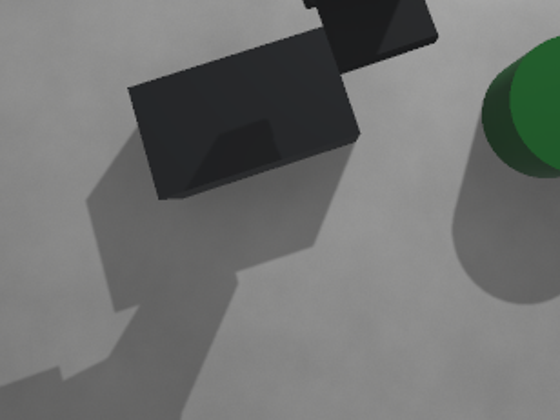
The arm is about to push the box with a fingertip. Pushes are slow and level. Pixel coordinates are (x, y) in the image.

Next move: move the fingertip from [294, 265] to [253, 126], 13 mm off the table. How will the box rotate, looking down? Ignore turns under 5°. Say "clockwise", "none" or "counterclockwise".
none

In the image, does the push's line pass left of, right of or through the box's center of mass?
Through it

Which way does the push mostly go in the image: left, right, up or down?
up
